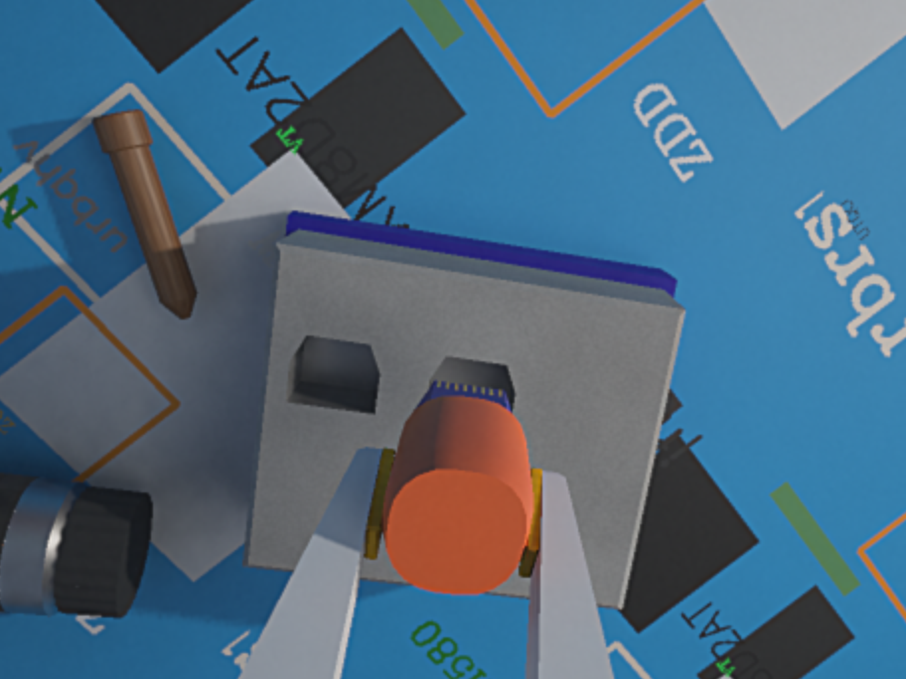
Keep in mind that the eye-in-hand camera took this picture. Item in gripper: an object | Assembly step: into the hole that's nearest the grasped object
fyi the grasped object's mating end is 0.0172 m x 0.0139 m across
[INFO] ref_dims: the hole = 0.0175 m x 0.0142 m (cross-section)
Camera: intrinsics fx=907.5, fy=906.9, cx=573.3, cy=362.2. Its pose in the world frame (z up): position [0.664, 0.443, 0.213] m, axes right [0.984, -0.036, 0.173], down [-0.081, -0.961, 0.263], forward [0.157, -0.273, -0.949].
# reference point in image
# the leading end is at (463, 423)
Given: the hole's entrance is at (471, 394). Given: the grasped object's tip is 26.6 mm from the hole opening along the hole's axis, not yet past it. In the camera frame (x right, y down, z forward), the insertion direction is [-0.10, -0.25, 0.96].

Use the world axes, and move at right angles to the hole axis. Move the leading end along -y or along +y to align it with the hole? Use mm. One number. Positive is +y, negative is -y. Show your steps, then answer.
Move right ≈ 1.1 mm, along [0.99, -0.11, 0.08]
Move to the far side ≈ 2.6 mm, along [-0.11, -0.99, 0.01]
y: 1.1 × -0.11 + 2.6 × -0.99 = -2.7 mm
Answer: -2.7
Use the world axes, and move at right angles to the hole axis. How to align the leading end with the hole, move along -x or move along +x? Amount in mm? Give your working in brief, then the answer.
Move right ≈ 1.1 mm, along [0.99, -0.11, 0.08]
Move to the far side ≈ 2.6 mm, along [-0.11, -0.99, 0.01]
x: 1.1 × 0.99 + 2.6 × -0.11 = 0.8 mm
Answer: 0.8 mm +x
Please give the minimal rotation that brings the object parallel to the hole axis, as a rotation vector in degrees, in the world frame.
[0, 0, 0]
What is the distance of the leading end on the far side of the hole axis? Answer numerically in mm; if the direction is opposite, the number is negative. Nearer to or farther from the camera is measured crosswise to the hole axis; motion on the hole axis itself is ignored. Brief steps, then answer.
Leading end at (463, 423), hole at (471, 394)
Gap along the axis ≈ 26.6 mm
Pushed straight in, it lands at (466, 381)
Its miss has a component of 12.6 px to the near side
Scale that way ≈ 4.79 px/mm
Offset = 12.6 / 4.79 = 2.6 mm
Answer: -2.6
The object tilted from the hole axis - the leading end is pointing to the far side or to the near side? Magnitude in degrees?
0°
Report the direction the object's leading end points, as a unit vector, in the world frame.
[0.08, -0.02, -1.00]
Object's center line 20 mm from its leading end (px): (461, 465)
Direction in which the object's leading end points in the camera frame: [-0.10, -0.25, 0.96]
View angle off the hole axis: 17°
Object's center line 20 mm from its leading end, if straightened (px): (461, 465)
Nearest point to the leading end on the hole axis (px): (469, 438)
